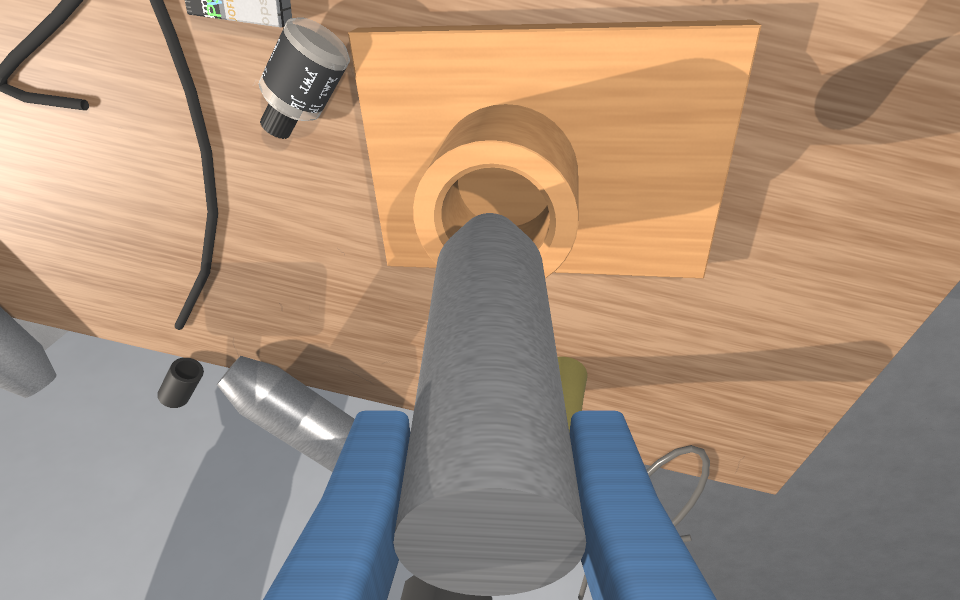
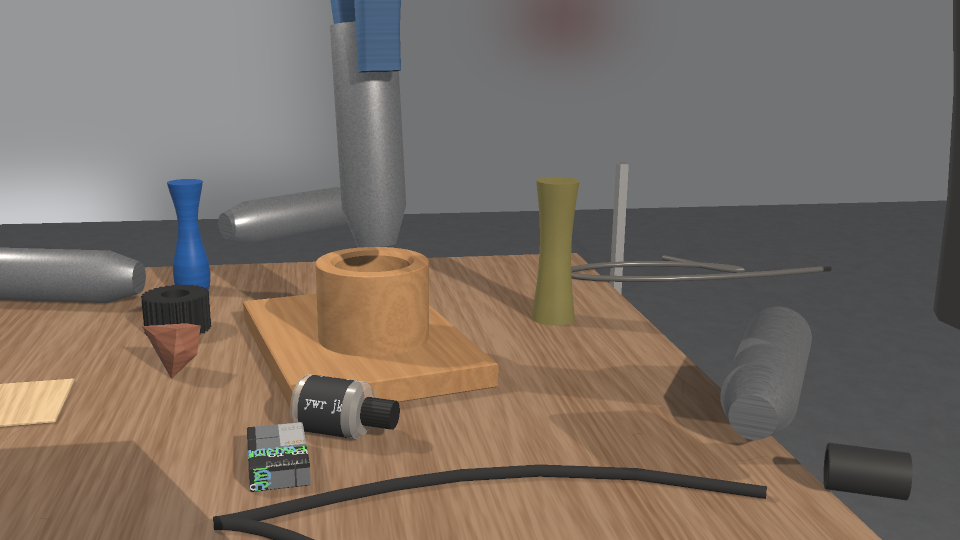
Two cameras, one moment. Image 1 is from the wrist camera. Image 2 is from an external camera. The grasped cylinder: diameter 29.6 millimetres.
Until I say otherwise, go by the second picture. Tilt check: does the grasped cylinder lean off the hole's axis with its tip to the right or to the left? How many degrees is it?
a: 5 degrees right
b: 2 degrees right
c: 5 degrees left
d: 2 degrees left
b
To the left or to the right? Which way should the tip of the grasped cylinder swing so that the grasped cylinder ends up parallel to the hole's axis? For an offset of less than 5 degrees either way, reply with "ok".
ok
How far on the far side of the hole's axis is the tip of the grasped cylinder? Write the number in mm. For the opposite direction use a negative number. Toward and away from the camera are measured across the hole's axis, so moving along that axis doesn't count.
0.1
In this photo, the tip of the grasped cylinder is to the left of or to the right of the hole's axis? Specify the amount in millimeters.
2.0 mm right
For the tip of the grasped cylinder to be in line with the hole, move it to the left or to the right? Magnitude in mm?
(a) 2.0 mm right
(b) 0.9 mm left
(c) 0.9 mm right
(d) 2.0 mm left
d
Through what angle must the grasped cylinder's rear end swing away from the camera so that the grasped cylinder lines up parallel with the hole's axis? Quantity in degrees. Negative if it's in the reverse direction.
-7
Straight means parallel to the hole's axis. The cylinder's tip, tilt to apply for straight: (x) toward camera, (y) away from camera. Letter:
y
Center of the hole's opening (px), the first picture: (494, 222)
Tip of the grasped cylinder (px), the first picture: (489, 240)
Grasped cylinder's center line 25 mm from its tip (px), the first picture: (489, 284)
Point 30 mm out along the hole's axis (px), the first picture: (480, 273)
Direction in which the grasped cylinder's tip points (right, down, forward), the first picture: [0.00, -0.57, 0.82]
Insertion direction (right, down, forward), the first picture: [0.13, -0.57, 0.81]
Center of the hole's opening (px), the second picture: (372, 260)
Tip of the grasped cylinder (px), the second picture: (376, 244)
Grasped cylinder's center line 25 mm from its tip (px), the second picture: (373, 190)
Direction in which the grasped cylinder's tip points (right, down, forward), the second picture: [0.04, 0.99, 0.15]
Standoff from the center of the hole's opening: 7.7 mm
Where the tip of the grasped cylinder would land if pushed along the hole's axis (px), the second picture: (376, 260)
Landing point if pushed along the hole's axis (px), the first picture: (493, 228)
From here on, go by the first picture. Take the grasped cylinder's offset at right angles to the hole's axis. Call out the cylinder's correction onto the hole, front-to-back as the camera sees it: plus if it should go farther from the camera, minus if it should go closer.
-2.0 mm
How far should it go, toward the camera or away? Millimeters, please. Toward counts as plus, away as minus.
+2.0 mm
